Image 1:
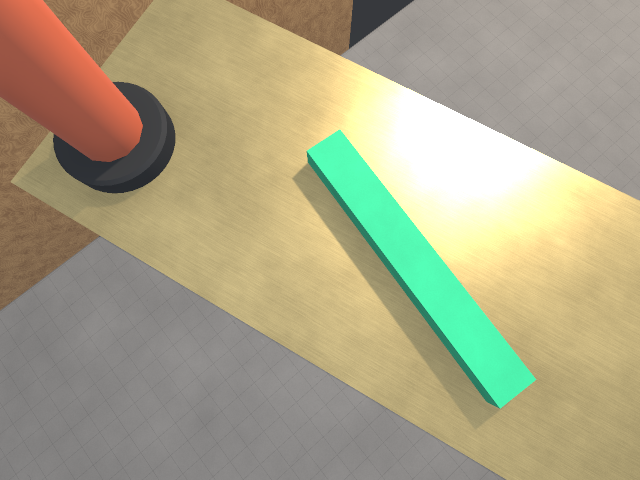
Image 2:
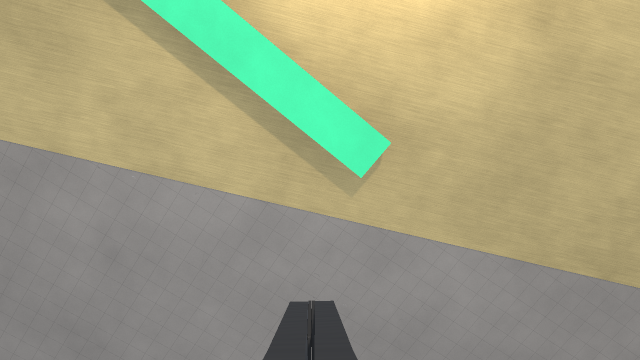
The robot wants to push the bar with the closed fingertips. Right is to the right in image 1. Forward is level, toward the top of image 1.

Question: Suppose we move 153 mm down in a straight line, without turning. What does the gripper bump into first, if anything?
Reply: Nothing
